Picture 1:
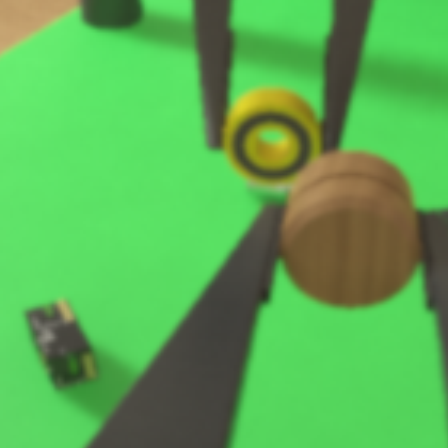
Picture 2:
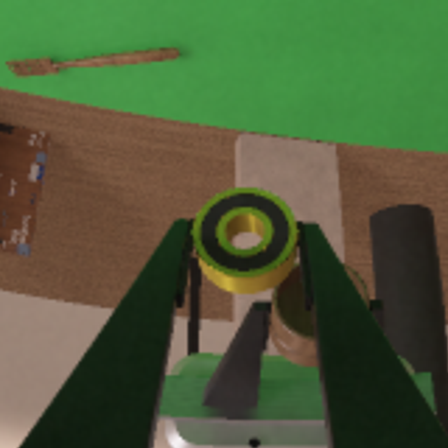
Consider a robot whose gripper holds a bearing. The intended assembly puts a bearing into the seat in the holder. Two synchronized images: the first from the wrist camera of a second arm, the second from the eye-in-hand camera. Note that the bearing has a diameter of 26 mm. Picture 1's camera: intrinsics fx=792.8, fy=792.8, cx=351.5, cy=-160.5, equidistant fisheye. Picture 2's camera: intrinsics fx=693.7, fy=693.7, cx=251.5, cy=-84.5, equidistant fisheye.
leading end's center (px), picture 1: [271, 146]
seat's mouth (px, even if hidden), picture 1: [352, 204]
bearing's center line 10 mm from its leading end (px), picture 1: [273, 129]
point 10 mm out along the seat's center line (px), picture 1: [352, 185]
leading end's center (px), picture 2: [247, 248]
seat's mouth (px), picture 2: [321, 298]
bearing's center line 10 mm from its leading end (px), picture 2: [244, 232]
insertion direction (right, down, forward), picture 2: [-0.02, 0.83, 0.55]
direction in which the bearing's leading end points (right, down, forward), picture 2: [0.05, 0.78, 0.62]
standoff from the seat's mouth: 3.10 cm
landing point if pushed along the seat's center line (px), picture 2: [245, 297]
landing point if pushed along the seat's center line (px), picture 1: [257, 199]
